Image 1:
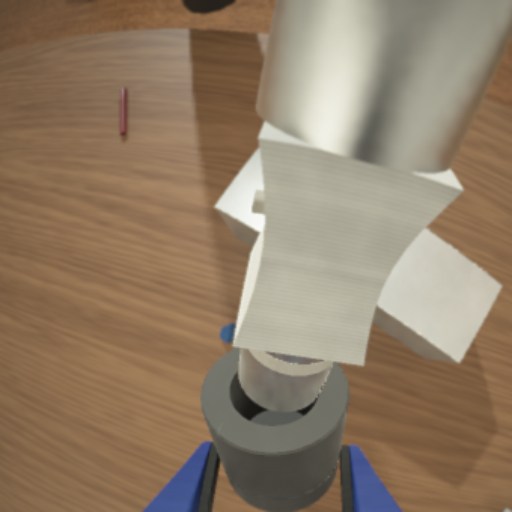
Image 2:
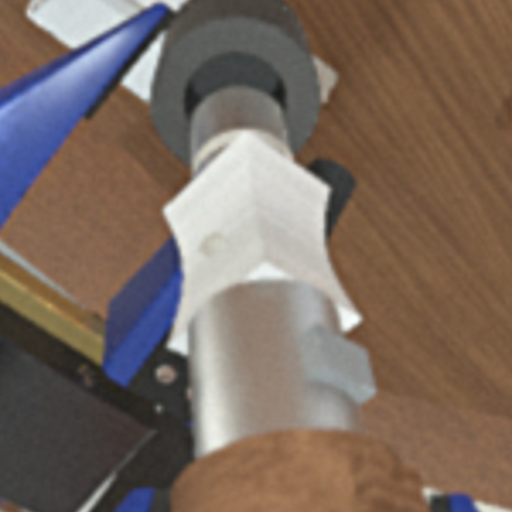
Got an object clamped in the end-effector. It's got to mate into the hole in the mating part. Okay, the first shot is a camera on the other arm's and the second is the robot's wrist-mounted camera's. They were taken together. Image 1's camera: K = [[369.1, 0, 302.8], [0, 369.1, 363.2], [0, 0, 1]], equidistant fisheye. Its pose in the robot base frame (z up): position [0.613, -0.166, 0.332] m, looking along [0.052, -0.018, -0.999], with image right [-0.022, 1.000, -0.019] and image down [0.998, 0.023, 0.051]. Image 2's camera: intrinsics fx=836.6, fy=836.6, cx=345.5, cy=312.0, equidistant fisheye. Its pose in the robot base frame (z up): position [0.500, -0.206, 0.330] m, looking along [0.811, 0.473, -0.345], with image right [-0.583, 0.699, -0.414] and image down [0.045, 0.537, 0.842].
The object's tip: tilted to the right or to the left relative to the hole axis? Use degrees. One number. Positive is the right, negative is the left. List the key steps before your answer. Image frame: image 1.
Tip at [280, 375]
50 mm back along its center line: [370, 86]
If it were straight, that would be at [265, 66]
The difference has a component of 93.6 px to the right
At about 10.07 px/mm, that's 93.6 / 10.07 = 9.3 mm
Its back end leans asin(9.3 / 50) = 11° that way, so its tip points to the left
=> -11

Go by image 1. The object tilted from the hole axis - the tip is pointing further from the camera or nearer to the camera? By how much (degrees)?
further, 9°

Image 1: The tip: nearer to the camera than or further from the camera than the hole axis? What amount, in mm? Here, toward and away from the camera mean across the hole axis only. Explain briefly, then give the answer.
Image 1: tip at [280, 375], hole at [274, 387]
Image 2: tip at [236, 124], hole at [235, 101]
Let g be the gap along the axis, d the offset away from image 1's camera, and s the offset to the right in image 1
s ≈ 1.4 mm
In image 1 it looks 2.2 mm out along the axis: 0.63 g + 0.78 d - 0.01 s = 2.2
In image 2 it looks 3.9 mm out along the axis: 0.33 g - 0.77 d + 0.54 s = 3.9
Solving: g = 5.6 mm, d = -1.7 mm
=> nearer, 1.7 mm
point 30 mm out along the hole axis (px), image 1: [263, 253]
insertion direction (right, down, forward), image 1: [0.00, 0.68, 0.74]
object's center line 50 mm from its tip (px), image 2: [268, 358]
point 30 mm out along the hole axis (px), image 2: [236, 173]
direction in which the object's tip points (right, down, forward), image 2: [-0.17, -0.74, 0.65]
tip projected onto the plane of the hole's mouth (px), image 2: [236, 112]
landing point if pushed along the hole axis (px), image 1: [281, 393]

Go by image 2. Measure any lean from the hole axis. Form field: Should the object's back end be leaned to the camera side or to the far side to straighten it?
The back end should be leaned 14° to the camera side.

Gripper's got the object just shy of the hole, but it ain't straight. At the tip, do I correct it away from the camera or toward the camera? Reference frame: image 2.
Away

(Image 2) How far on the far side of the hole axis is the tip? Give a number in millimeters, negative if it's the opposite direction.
2.2

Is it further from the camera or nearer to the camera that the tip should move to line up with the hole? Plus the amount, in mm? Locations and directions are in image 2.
nearer, 2.2 mm
